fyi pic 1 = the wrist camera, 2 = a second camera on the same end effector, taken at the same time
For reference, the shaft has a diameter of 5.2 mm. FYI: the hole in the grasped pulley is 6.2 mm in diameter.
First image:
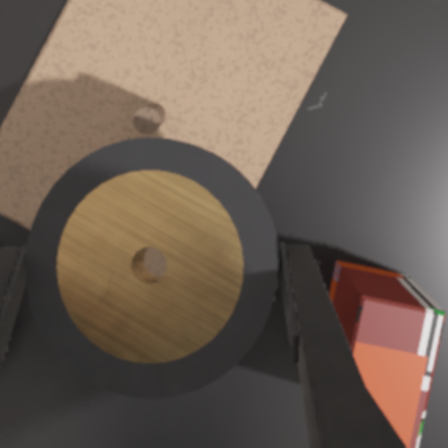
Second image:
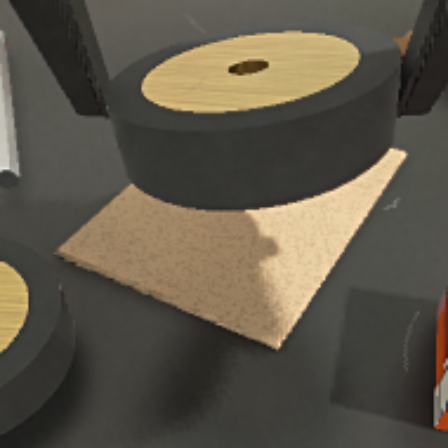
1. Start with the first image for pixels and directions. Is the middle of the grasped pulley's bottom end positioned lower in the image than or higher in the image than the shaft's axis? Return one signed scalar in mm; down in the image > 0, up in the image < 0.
25.0
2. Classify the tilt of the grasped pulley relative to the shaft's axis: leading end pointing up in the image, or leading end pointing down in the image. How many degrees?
down, 7°
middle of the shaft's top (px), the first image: (146, 120)
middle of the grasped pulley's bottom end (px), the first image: (160, 259)
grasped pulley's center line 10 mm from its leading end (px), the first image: (150, 264)
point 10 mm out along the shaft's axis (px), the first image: (143, 123)
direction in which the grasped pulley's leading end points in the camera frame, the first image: [0.11, 0.13, 0.99]
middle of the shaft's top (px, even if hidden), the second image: (242, 97)
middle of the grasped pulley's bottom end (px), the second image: (256, 143)
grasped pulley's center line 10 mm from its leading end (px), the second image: (249, 76)
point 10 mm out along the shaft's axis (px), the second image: (241, 42)
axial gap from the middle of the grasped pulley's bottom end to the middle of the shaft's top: 5.1 mm
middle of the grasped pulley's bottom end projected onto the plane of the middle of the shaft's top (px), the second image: (255, 171)
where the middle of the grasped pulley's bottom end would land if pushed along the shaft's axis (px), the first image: (161, 254)
